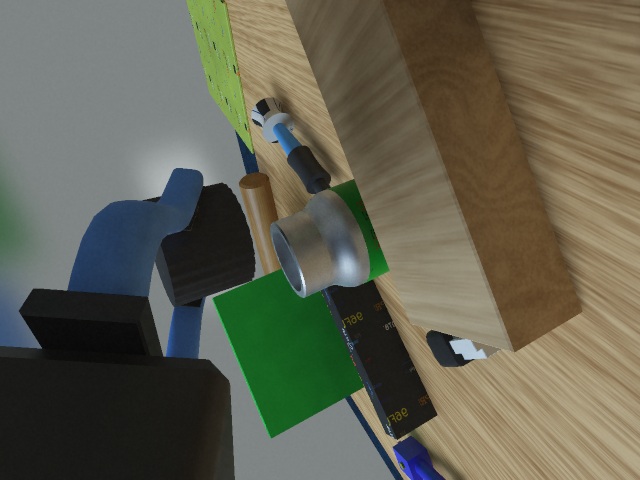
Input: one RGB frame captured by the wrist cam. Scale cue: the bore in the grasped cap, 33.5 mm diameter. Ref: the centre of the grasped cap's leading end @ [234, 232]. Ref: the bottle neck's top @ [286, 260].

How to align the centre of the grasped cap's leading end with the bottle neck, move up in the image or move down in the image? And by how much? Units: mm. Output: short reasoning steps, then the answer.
Leading end at [234, 232], bottle neck at [286, 260]
Gap along the axis ≈ 14.4 mm
Pushed straight on, it lands at [268, 219]
Its miss has a component of 44.7 px up in the image
Scale that way ≈ 2.53 px/mm
Offset = 44.7 / 2.53 = 17.7 mm
=> Down, 17.7 mm
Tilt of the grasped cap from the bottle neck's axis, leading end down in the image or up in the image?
Down
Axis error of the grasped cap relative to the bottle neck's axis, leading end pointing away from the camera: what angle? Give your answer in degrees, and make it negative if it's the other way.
9
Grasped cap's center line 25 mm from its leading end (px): [168, 251]
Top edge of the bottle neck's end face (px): [271, 224]
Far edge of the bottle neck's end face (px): [279, 261]
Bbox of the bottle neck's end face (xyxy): [270, 224, 303, 296]
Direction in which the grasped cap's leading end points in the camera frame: [0.85, -0.28, 0.44]
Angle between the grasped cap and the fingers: 59°
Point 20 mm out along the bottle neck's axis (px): [238, 281]
